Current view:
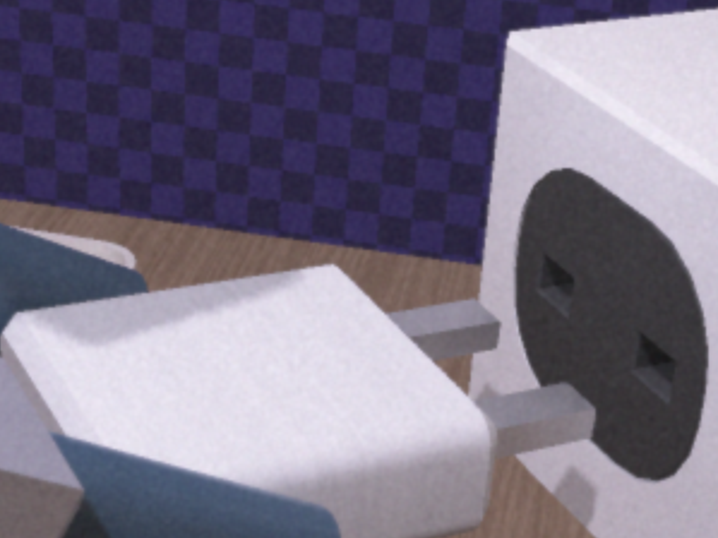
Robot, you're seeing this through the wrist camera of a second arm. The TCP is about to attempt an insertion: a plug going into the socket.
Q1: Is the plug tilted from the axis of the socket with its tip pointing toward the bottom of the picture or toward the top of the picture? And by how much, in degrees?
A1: 1 degree down
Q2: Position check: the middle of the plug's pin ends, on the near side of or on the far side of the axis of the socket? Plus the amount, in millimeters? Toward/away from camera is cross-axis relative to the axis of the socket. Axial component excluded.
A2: 2.1 mm to the far side
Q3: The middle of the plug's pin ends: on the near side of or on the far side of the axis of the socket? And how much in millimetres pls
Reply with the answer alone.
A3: 2.1 mm to the far side
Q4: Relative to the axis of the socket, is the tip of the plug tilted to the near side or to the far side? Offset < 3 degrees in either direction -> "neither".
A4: neither
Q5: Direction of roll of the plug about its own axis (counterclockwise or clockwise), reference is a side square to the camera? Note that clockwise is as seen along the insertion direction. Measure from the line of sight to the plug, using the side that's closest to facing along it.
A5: Clockwise
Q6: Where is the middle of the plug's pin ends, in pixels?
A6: (533, 364)
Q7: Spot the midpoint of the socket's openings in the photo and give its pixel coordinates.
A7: (601, 323)
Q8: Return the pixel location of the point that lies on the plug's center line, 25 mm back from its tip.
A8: (349, 399)
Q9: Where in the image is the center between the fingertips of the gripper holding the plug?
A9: (197, 443)
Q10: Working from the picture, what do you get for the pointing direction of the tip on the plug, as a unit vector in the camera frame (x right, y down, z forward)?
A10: [0.89, -0.16, 0.43]
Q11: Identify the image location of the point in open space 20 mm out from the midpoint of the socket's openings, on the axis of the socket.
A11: (459, 351)
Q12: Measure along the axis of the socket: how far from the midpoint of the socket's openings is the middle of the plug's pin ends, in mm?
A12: 9.3 mm
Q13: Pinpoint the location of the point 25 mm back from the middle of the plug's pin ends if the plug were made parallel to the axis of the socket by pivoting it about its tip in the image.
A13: (349, 402)
